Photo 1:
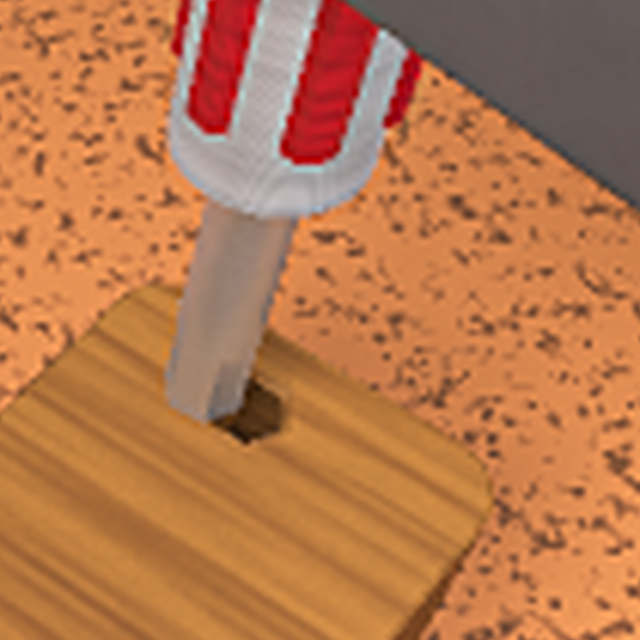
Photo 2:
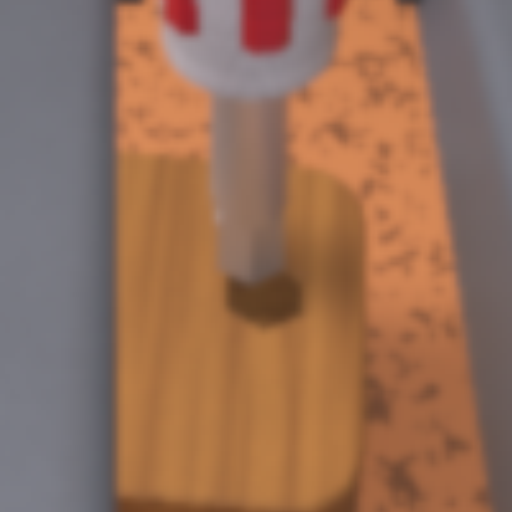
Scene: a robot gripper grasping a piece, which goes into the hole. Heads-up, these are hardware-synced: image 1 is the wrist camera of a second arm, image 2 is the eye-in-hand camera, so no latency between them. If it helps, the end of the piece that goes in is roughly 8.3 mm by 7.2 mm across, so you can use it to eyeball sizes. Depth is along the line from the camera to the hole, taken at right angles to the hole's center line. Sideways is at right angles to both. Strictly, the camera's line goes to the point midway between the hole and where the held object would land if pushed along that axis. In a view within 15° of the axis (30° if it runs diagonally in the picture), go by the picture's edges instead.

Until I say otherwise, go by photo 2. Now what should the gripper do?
Tilt the piece's upper end 2° right, pivoting on its tip. Twist it 6° clockwise, as seen from its upper end. Move the piece 2.2 mm right and 4.2 mm towards the camera. Then slide it straight in.
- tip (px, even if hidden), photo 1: (201, 393)
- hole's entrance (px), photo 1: (247, 404)
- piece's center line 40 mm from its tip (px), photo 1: (283, 94)
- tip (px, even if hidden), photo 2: (249, 256)
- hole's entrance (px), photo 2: (267, 291)
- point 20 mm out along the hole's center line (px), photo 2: (276, 169)
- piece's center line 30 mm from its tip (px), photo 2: (249, 67)
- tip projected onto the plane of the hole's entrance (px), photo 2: (249, 258)
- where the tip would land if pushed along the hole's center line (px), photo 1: (200, 395)
